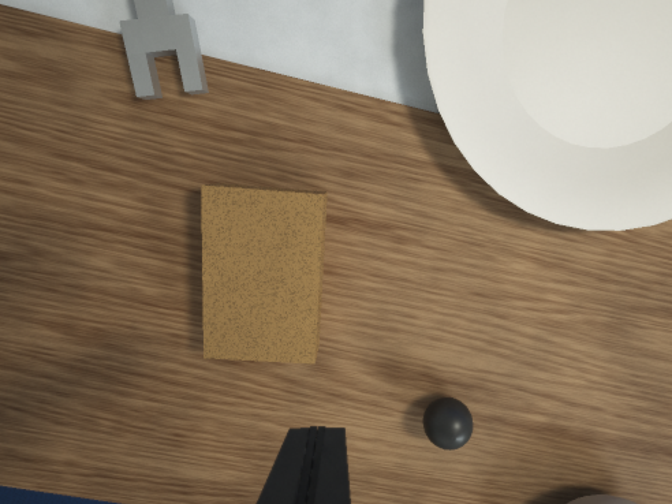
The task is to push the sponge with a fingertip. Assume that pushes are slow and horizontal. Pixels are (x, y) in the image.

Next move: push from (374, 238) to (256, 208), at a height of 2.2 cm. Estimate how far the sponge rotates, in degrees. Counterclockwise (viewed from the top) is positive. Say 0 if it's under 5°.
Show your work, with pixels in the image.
In the image, it goes mostly left.
The center of mass is at (266, 273).
The push's line passes above the center of mass.
Pushing left, above the center of mass, turns it counterclockwise.
Answer: 34
